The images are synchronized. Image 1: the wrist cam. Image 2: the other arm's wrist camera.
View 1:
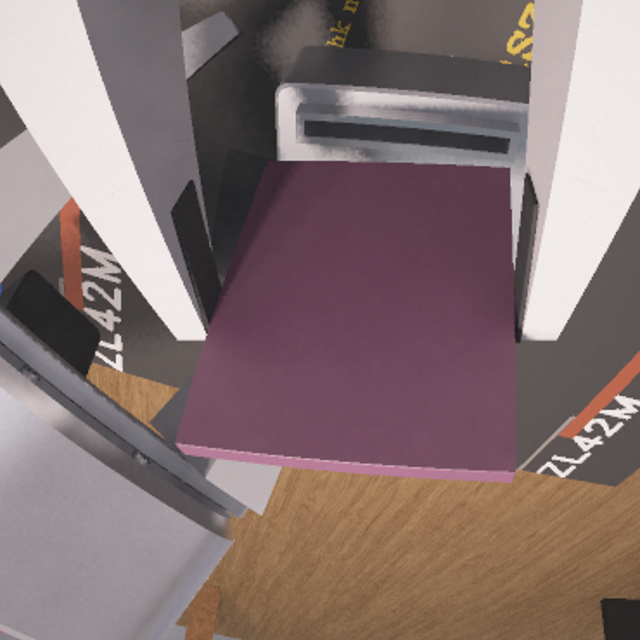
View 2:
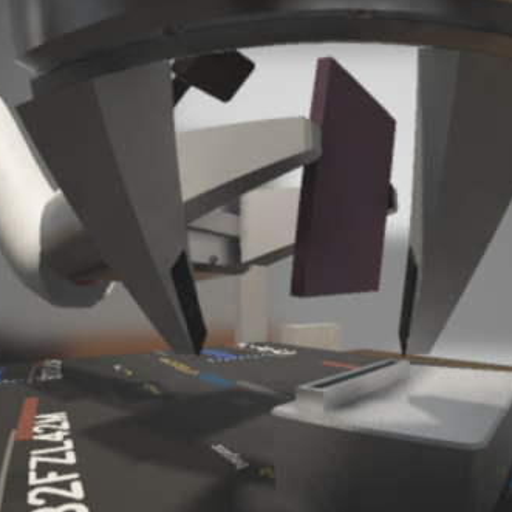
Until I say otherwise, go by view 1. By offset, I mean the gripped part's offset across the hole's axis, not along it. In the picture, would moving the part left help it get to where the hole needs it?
No
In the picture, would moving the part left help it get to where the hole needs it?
No
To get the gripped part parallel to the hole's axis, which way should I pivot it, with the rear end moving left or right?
right
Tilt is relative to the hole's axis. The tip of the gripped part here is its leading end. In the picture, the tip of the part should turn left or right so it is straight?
left
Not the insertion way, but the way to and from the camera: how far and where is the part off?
6.3 mm too close to the camera
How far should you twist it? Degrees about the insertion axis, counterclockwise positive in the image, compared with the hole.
-5.8
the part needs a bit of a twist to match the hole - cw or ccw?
cw
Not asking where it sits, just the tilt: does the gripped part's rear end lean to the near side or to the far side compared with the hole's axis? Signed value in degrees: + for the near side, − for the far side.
-9.1
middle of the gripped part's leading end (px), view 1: (386, 169)
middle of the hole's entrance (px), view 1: (406, 136)
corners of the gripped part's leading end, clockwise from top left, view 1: (268, 160), (509, 167), (508, 182), (271, 174)
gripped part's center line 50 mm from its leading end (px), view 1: (359, 327)
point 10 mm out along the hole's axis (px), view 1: (405, 152)
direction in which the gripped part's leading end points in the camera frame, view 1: [0.06, -0.81, 0.59]
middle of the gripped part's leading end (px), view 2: (342, 293)
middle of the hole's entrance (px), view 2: (362, 372)
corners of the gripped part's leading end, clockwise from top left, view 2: (289, 296), (368, 289), (378, 291), (303, 298)
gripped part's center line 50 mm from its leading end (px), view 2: (355, 165)
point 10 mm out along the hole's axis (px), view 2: (362, 346)
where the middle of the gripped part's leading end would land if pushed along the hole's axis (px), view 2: (342, 372)
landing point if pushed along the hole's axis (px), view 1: (394, 116)
